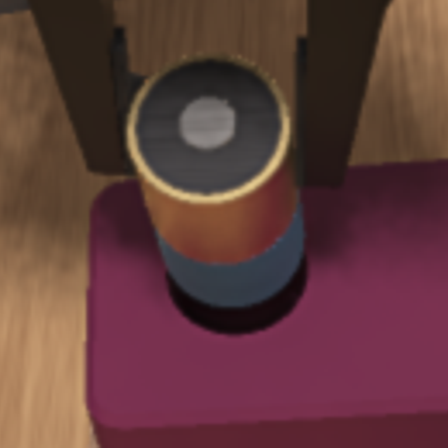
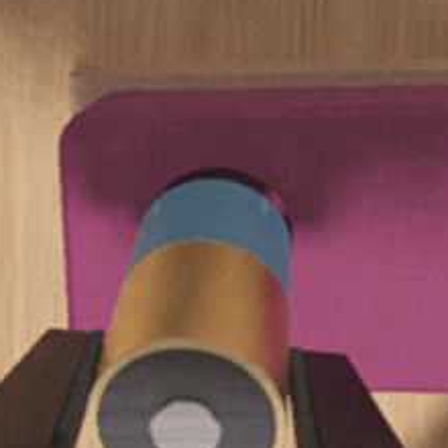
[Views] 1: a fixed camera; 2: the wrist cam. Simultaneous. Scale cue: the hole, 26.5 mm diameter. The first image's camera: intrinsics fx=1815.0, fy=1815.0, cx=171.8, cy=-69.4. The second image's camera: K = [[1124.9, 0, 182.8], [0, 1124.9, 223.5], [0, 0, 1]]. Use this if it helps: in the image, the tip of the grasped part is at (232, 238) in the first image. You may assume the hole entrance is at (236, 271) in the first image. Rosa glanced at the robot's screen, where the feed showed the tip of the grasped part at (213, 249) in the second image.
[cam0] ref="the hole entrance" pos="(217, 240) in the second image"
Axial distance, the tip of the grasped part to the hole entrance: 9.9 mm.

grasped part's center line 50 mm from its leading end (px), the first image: (208, 125)
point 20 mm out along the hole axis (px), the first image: (227, 212)
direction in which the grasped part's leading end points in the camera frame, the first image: [0.11, 0.50, 0.86]
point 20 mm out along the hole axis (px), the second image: (208, 271)
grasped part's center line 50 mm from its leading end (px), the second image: (186, 426)
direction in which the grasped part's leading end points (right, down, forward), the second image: [0.10, -0.43, 0.90]
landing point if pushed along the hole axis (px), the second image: (218, 235)
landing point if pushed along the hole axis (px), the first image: (237, 267)

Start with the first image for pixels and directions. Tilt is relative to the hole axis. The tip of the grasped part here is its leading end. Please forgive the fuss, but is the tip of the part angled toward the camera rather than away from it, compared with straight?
No

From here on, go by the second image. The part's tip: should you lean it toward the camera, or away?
away

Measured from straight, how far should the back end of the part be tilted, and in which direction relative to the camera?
11.4°, toward the camera
